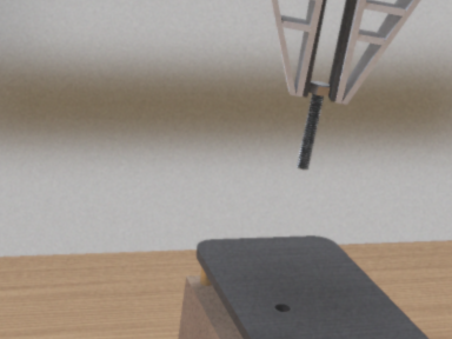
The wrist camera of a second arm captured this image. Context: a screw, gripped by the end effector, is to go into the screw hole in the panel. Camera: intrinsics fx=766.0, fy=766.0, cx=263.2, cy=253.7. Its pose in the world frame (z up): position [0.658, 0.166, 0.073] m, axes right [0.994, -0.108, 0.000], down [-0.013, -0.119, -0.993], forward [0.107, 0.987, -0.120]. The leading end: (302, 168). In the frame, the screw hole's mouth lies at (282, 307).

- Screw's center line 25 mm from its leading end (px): (319, 85)
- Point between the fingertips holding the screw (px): (317, 96)
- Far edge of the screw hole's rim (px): (283, 304)
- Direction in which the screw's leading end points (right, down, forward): [-0.18, 0.91, 0.37]
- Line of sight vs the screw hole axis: 62°
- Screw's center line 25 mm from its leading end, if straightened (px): (314, 85)
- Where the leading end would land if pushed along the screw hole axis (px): (282, 307)

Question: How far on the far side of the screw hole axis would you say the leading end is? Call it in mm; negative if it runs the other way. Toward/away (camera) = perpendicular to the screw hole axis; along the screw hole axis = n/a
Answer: 0.0

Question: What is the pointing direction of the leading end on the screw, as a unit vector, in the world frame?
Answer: [-0.15, 0.28, -0.95]

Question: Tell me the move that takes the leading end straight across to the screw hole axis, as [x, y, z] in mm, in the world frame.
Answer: [0.0, 0.0, 0.0]

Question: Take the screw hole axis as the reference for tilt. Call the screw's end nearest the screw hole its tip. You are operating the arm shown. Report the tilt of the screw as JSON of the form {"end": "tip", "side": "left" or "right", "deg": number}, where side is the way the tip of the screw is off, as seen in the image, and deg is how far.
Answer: {"end": "tip", "side": "left", "deg": 4}

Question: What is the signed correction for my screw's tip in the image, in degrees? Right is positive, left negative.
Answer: 4°
